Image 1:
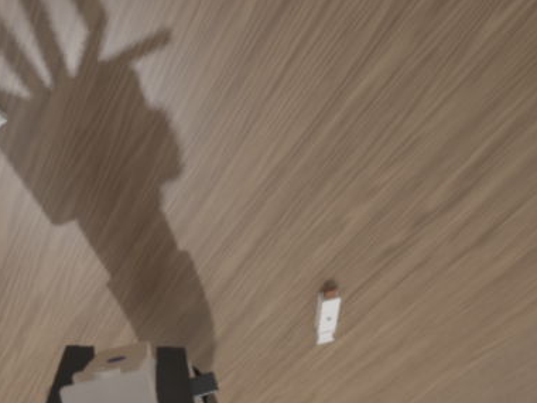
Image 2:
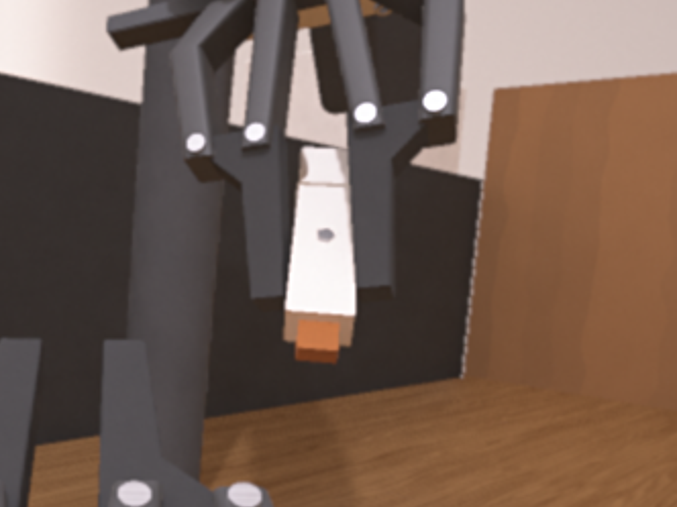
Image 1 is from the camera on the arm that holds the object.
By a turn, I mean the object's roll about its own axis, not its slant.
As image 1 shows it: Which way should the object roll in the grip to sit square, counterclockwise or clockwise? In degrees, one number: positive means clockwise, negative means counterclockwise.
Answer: 14

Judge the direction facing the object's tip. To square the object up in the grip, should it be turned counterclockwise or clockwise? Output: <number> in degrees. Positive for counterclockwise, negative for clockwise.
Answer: 14
